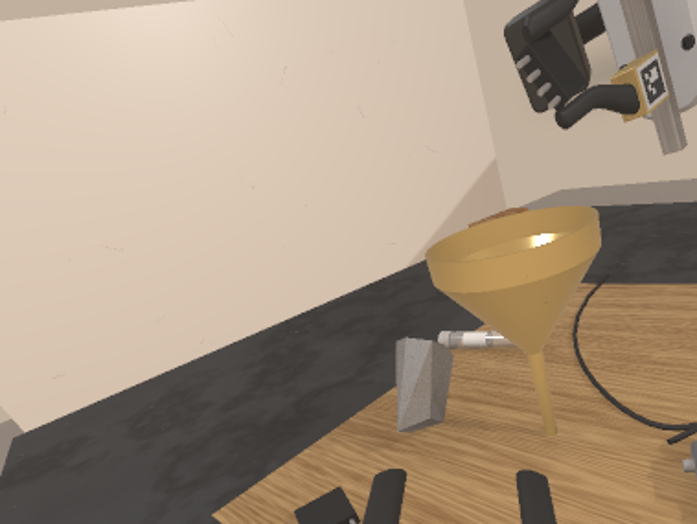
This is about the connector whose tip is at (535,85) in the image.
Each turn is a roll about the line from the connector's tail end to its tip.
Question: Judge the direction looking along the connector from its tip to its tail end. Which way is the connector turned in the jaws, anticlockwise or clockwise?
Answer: anticlockwise
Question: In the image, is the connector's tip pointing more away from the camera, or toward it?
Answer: toward
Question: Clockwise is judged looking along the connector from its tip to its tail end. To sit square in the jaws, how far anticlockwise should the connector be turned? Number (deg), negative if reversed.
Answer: -18
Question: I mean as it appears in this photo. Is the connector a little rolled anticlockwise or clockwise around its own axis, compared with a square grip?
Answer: anticlockwise
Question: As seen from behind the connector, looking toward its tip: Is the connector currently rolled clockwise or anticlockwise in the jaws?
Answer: clockwise
